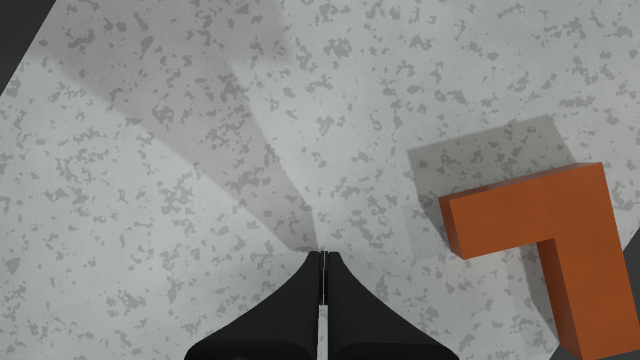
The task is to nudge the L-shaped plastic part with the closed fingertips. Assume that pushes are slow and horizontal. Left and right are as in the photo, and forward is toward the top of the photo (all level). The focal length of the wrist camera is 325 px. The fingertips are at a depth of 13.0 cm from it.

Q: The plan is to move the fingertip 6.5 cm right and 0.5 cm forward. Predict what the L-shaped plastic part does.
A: It slides along with almost no turn.

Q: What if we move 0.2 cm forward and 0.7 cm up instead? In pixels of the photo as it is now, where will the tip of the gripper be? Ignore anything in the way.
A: [323, 267]

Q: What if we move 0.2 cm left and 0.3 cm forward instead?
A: [317, 259]

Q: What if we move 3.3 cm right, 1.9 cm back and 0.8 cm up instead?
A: [411, 324]
